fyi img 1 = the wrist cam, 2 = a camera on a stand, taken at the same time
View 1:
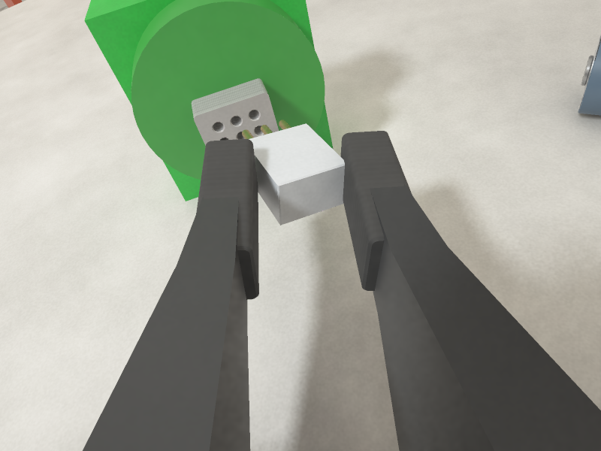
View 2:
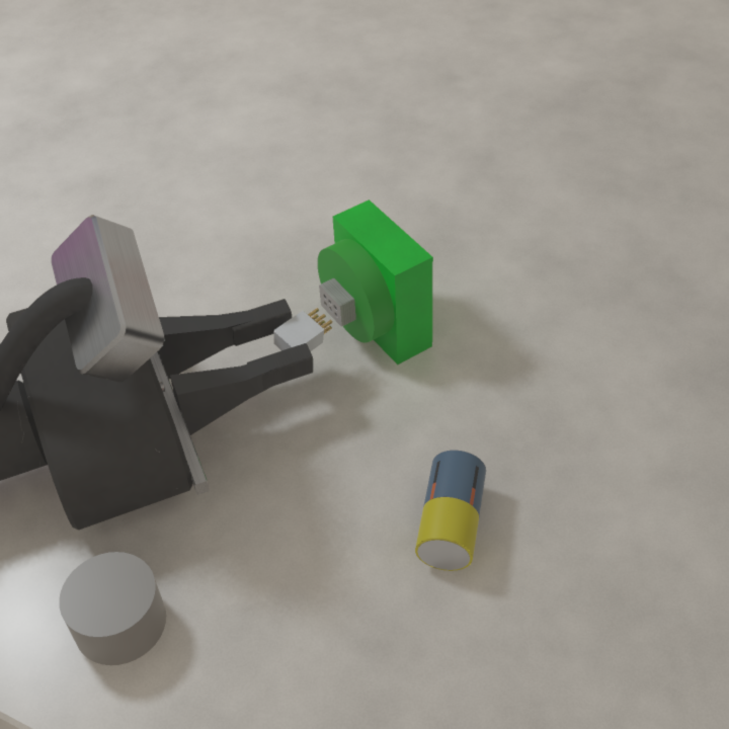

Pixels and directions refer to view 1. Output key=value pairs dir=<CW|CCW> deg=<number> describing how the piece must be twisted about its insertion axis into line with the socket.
dir=CCW deg=11

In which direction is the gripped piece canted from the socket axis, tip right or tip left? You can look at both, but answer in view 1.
left
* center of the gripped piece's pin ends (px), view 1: (265, 136)
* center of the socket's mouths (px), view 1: (239, 129)
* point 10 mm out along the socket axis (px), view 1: (245, 148)
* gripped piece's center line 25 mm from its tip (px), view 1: (307, 188)
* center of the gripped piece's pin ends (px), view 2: (324, 318)
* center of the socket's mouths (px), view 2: (330, 305)
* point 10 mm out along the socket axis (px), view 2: (314, 313)
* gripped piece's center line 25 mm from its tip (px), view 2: (288, 344)
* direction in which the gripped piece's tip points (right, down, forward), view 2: [0.71, -0.54, 0.45]
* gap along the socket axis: 7 mm
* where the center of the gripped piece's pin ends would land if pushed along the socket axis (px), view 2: (336, 312)
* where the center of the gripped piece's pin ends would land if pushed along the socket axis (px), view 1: (259, 122)

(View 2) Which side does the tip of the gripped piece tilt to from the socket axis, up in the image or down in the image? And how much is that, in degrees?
up, 8°
